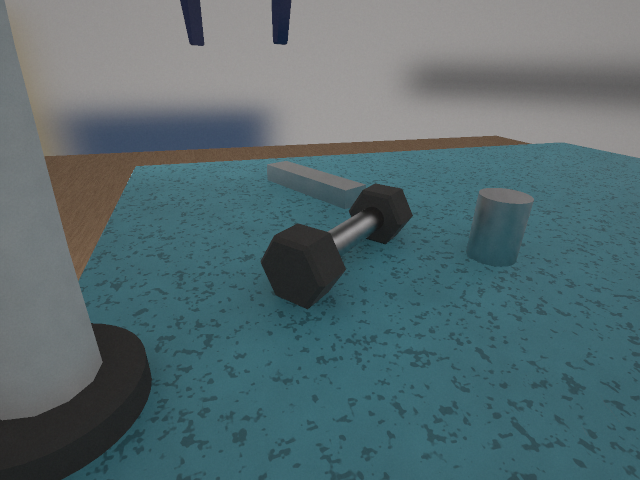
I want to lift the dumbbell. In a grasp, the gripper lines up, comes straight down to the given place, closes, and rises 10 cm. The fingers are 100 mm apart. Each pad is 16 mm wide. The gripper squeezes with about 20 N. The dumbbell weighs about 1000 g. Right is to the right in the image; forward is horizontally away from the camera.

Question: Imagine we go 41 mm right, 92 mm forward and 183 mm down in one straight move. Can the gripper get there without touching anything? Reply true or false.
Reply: false
